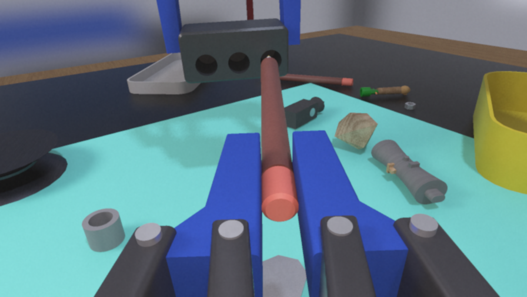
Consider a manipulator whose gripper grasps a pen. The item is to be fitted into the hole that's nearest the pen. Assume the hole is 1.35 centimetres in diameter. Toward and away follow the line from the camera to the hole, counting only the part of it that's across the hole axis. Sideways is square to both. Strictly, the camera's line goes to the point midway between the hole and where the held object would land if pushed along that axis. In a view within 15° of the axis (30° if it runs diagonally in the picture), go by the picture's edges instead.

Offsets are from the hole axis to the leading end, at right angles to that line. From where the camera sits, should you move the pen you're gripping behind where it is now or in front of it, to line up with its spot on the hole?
Behind
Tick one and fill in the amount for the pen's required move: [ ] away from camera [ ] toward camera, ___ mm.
Away from camera, 3.6 mm
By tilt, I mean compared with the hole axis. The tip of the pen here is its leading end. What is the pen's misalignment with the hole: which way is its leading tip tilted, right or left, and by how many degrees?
Right, 6 degrees
